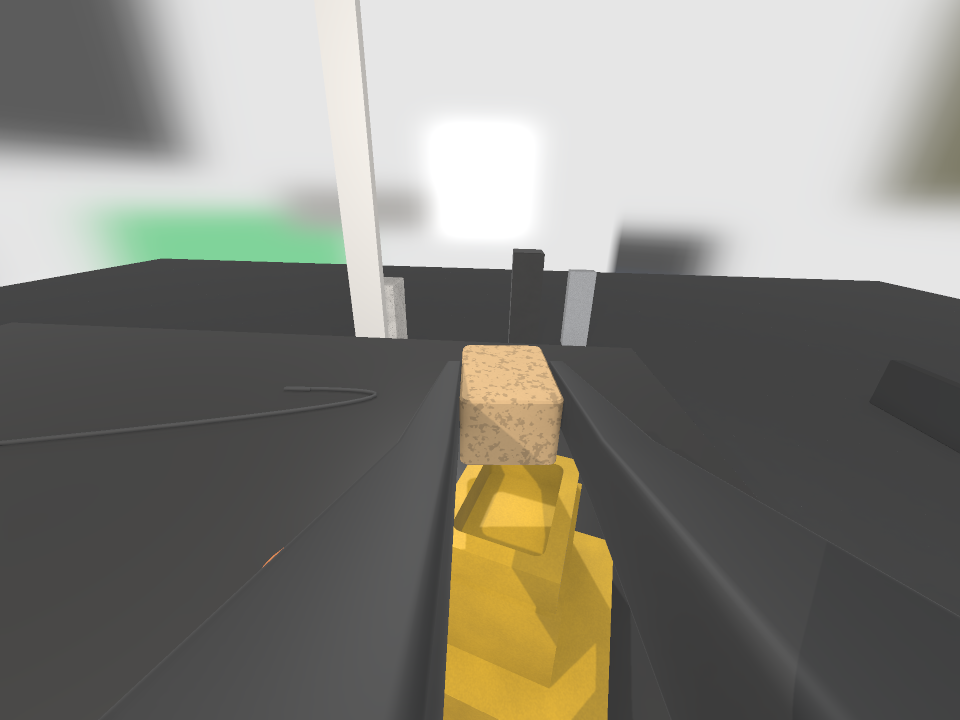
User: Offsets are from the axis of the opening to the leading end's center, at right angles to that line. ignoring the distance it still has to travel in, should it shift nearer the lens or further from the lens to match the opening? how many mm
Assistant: nearer the lens, 10.1 mm

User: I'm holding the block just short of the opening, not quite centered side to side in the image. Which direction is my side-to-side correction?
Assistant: Rightward.

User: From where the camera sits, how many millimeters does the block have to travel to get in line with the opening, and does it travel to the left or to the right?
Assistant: 5.8 mm, to the right

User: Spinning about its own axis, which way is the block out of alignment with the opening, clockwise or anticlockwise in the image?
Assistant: It's out anticlockwise.

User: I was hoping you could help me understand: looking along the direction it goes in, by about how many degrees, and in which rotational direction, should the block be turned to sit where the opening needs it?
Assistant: 21.4° clockwise

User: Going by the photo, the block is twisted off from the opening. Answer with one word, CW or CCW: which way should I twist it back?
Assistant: CW
